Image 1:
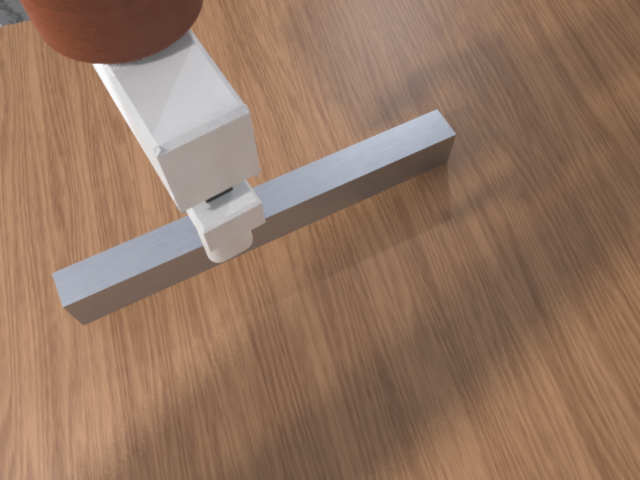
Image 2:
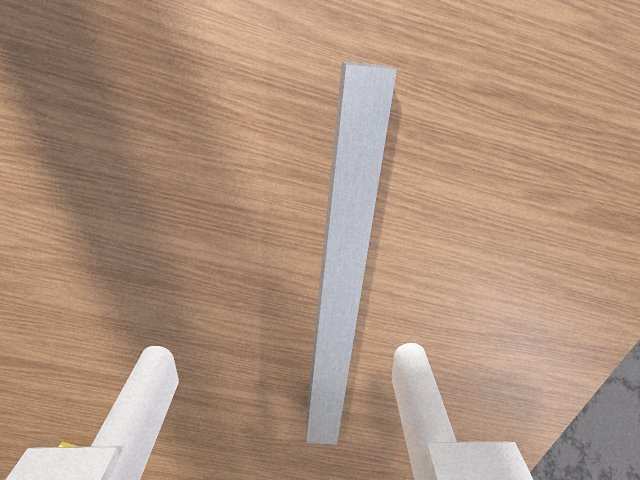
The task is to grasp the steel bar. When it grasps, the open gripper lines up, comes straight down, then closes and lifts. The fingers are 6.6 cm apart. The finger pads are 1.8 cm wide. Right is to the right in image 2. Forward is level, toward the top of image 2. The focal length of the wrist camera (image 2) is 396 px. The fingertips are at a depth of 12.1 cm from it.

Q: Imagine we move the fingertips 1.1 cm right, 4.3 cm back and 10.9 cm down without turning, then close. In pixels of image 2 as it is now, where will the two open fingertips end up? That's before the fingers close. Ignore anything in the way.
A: (263, 285) and (373, 284)

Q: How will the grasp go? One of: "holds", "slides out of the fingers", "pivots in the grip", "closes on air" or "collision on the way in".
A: holds

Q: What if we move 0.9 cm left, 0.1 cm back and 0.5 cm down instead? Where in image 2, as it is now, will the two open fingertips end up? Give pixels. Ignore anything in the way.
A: (153, 358) and (360, 356)

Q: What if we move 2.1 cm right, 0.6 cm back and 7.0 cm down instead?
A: (269, 265) and (409, 264)

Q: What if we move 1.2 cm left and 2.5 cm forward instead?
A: (118, 299) and (356, 297)

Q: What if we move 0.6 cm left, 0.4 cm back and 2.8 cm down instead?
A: (184, 319) and (361, 317)

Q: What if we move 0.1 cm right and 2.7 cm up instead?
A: (145, 449) and (415, 446)

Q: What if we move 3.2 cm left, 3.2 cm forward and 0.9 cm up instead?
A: (17, 297) and (281, 295)

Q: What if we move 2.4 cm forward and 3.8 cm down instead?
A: (198, 241) and (379, 240)
